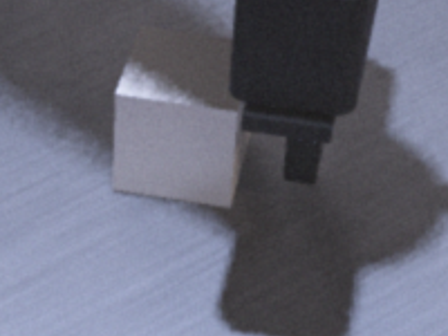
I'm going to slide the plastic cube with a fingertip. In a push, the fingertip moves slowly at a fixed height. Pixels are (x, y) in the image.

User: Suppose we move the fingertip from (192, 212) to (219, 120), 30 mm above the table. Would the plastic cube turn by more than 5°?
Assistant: Yes
